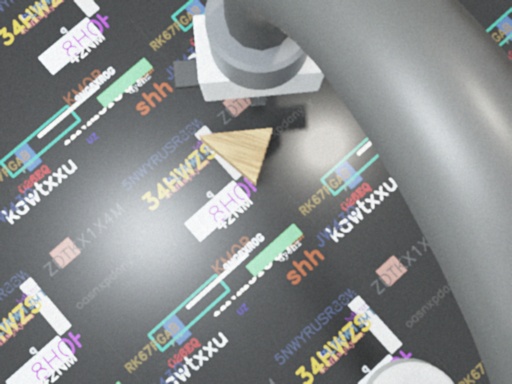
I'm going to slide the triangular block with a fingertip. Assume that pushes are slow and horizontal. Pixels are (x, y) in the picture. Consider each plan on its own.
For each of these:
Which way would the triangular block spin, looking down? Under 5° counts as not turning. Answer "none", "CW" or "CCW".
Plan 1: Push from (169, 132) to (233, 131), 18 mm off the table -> none
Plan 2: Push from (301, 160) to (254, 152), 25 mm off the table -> none
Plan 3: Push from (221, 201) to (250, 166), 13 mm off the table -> CCW
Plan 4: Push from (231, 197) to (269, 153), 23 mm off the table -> CCW
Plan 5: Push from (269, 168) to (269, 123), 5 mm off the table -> CCW
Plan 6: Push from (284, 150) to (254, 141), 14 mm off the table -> CCW
